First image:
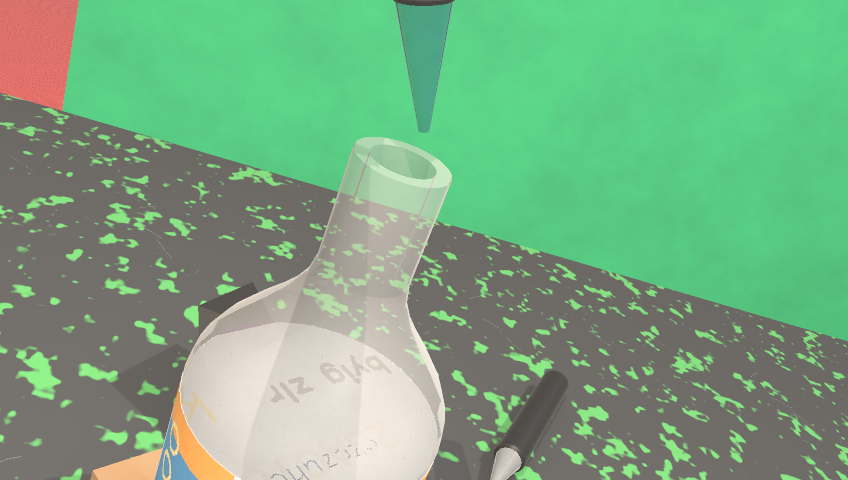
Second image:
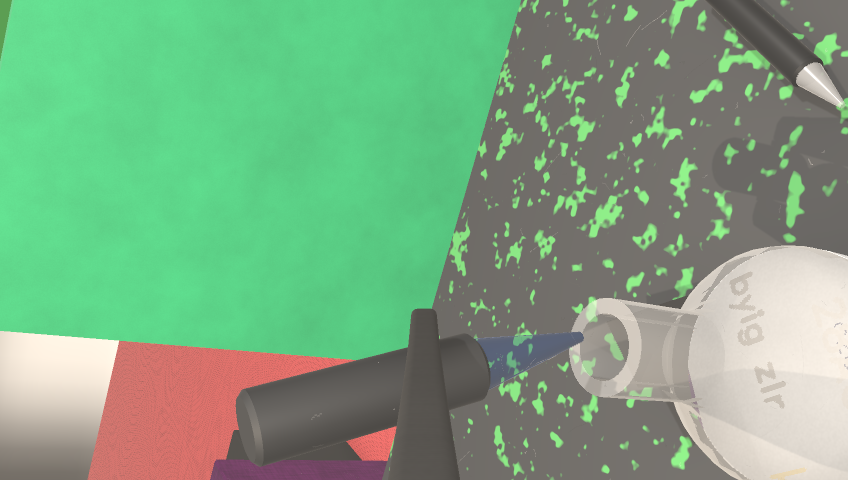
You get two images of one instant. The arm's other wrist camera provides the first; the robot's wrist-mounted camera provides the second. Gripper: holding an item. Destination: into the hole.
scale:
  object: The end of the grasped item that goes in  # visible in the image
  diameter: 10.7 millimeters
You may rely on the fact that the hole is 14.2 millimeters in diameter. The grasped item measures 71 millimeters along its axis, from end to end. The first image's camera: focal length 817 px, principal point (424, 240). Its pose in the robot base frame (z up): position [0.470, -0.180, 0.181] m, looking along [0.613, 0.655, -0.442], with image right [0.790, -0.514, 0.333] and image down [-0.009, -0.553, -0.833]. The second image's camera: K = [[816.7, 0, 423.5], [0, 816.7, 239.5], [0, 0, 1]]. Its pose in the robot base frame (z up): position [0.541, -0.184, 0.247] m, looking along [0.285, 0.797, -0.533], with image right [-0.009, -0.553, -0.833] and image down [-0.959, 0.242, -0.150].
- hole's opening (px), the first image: (403, 161)
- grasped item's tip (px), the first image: (423, 130)
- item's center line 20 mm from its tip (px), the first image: (423, 28)
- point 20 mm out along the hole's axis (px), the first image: (437, 69)
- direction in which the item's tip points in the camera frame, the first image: [0.00, 0.88, 0.47]
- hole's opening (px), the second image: (603, 346)
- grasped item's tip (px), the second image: (580, 336)
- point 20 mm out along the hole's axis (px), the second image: (531, 338)
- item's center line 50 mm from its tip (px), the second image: (357, 398)
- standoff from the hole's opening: 8 mm
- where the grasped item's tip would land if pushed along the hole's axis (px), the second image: (606, 339)
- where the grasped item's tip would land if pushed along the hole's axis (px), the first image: (411, 164)

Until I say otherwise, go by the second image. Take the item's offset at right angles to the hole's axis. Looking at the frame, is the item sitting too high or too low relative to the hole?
Too high

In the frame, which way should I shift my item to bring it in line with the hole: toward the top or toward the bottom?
bottom

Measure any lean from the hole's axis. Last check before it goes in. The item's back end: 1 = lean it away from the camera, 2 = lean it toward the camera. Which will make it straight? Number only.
2

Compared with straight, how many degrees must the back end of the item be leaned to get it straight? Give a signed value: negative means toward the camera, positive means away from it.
-7.0°

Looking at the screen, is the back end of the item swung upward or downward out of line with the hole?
downward

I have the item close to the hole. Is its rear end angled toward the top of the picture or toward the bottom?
Bottom

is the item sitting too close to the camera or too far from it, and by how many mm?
too close to the camera, 1 mm

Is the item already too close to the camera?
Yes

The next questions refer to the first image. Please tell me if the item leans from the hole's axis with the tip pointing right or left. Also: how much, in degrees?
right, 19.3 degrees
